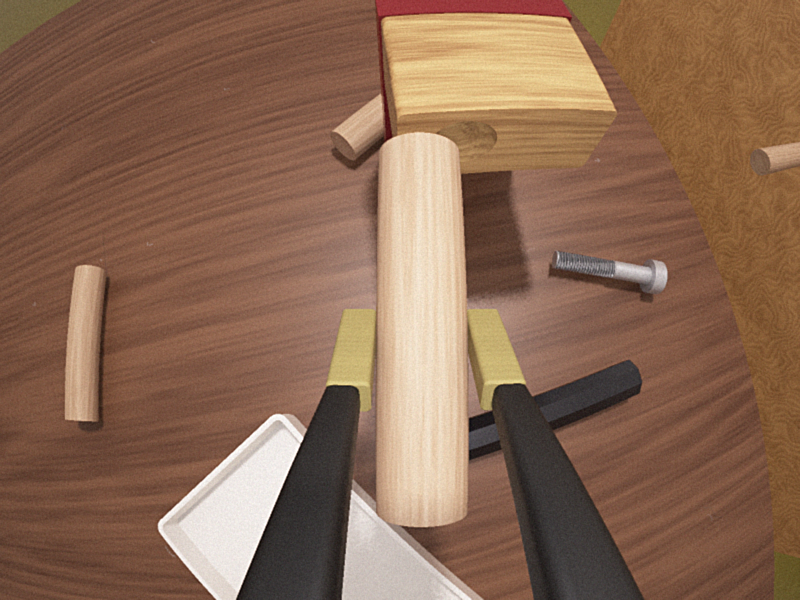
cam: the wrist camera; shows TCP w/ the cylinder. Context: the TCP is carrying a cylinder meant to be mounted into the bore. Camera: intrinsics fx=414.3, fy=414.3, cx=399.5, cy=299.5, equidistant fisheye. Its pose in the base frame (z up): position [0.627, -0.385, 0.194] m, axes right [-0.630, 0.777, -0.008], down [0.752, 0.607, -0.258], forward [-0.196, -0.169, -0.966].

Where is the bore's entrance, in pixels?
(463, 143)
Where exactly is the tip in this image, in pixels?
(419, 154)
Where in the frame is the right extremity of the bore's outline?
(497, 137)
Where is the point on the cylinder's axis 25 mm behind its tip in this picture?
(420, 241)
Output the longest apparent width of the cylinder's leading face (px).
80
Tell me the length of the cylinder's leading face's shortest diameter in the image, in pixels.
41
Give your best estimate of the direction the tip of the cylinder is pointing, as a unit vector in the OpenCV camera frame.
[0.00, -0.98, 0.19]
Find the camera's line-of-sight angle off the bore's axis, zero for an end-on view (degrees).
55
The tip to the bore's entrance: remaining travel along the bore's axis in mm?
14.9 mm
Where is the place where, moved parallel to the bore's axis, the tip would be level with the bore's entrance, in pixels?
(411, 113)
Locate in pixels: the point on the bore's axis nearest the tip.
(472, 181)
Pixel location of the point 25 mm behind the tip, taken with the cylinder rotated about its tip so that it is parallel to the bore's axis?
(433, 238)
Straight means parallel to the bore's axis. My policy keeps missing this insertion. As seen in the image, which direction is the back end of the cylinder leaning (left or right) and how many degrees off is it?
Left, 8 degrees
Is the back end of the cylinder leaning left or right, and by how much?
Left, 8°
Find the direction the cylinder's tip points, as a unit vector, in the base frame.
[-0.78, -0.63, 0.07]
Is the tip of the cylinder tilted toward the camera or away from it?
toward
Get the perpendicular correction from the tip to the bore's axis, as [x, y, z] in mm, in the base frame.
[-12.4, 11.9, -16.8]
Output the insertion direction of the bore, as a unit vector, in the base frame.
[-0.69, -0.72, 0.00]
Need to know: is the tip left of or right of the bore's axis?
left
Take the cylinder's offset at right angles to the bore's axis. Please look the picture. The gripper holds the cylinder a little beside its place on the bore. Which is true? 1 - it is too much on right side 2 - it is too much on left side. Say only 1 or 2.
2
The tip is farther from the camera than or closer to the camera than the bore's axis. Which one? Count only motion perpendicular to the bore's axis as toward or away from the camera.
closer
